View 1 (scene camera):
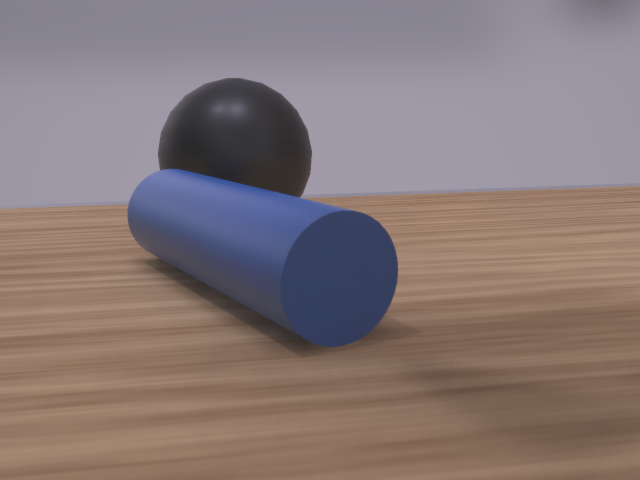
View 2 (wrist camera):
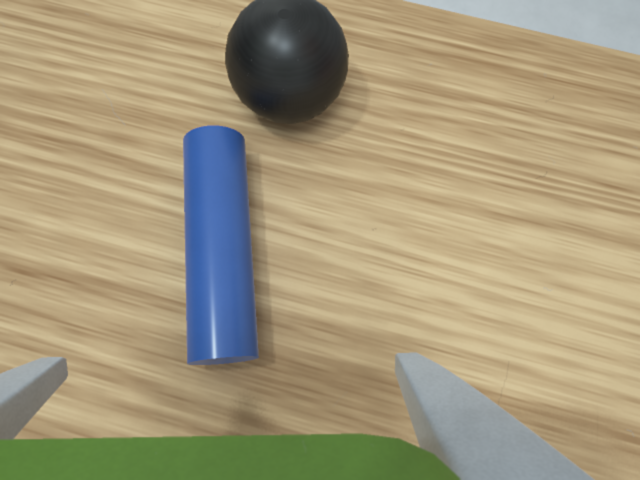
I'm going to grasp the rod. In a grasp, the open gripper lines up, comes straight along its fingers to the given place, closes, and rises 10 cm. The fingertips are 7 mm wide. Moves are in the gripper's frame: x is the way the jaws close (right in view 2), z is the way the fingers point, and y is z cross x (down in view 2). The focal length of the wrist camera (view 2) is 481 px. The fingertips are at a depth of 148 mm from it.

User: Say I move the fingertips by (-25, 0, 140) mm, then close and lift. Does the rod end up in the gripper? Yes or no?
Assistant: Yes

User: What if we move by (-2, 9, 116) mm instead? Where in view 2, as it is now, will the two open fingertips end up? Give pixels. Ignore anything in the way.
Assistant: (168, 284) and (352, 282)

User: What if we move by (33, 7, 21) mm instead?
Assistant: (195, 356) and (477, 352)

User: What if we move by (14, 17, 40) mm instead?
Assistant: (157, 358) and (410, 355)

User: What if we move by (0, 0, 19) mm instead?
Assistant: (94, 341) and (385, 338)

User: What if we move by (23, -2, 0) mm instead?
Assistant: (142, 360) and (467, 356)

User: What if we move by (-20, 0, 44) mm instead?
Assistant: (68, 316) and (323, 313)

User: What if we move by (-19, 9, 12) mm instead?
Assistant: (29, 376) and (330, 372)
